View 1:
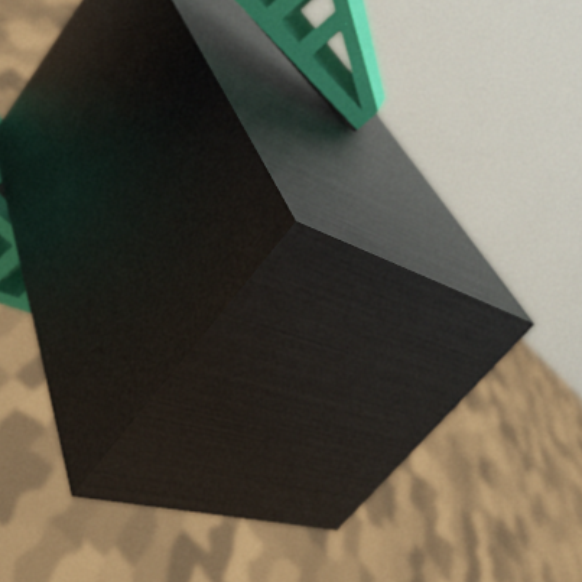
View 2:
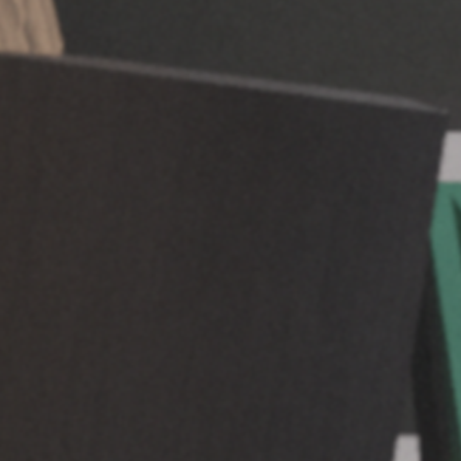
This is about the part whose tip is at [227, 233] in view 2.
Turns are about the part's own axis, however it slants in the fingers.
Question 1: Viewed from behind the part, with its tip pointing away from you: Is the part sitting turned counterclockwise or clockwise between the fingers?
Clockwise

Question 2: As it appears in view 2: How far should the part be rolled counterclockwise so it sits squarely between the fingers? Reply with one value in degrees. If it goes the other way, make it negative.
7

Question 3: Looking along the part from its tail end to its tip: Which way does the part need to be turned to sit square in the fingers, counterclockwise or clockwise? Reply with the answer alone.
Counterclockwise

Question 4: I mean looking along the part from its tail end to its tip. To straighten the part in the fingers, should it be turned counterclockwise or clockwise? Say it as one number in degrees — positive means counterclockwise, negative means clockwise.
7
